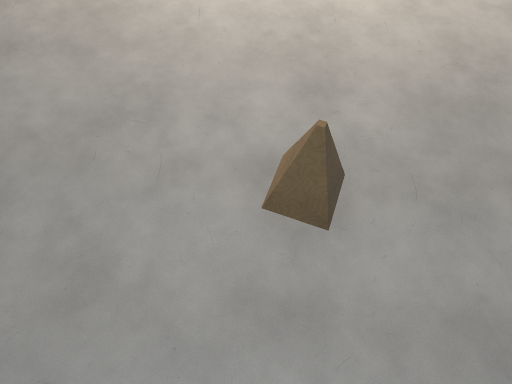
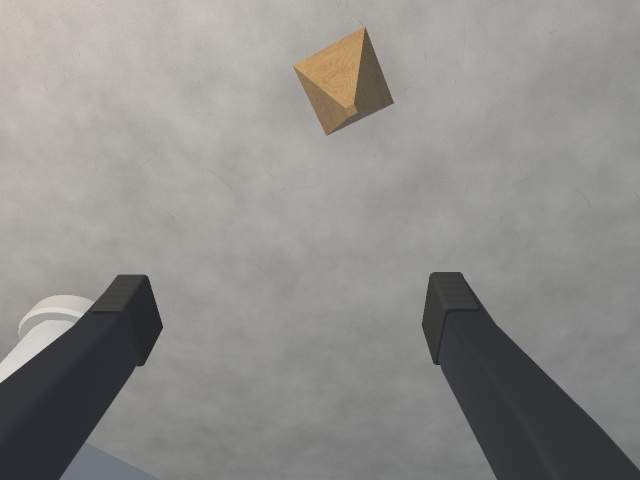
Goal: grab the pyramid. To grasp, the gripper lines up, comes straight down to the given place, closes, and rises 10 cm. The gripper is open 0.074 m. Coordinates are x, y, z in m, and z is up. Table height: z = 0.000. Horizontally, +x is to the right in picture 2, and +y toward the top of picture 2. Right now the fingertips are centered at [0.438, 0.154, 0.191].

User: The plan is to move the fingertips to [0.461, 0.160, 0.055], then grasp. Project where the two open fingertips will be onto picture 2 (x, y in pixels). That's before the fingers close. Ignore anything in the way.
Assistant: [283, 138] and [413, 137]

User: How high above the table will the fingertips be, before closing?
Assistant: 0.055 m

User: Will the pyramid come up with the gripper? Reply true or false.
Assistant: false

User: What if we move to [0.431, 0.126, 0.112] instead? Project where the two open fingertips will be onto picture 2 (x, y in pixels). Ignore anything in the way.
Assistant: [213, 241] and [366, 240]

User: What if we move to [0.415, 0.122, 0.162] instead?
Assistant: [142, 317] and [336, 315]

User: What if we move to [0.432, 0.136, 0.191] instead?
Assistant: [148, 347] and [395, 346]

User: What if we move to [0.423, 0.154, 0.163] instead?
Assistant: [143, 249] and [362, 247]
